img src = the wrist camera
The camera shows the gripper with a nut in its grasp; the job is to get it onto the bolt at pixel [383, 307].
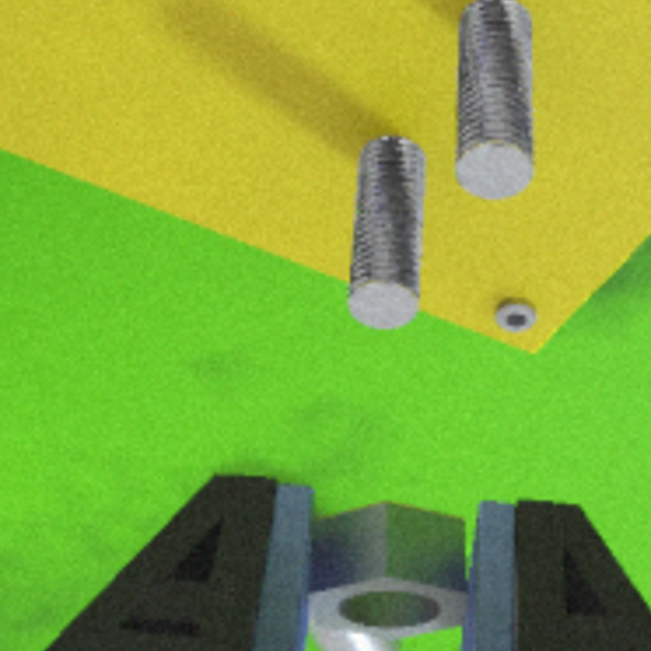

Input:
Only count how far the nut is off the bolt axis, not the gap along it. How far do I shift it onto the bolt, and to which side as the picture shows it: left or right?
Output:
1.5 mm to the left
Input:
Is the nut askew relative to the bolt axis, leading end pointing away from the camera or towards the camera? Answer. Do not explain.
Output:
Towards
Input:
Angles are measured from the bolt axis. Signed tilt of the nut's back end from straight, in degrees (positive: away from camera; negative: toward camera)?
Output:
+10°
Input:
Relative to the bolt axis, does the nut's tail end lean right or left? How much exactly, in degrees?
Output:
Right, 2°
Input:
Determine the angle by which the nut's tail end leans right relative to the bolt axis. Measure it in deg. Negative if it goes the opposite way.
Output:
2
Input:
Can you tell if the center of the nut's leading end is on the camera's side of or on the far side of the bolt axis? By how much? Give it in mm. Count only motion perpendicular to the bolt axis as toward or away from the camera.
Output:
Camera's side, 12.2 mm
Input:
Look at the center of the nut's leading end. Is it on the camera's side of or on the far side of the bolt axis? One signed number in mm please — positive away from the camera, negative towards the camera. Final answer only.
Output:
-12.2
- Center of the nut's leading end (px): (390, 533)
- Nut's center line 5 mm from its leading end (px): (389, 608)
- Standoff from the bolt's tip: 29.5 mm
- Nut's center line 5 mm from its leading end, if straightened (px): (386, 602)
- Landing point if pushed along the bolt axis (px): (407, 203)
